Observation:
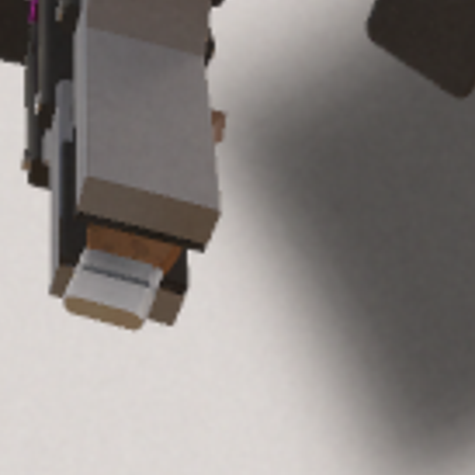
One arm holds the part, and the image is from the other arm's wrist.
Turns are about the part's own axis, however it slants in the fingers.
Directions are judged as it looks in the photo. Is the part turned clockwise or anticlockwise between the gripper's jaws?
anticlockwise

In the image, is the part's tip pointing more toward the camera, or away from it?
toward
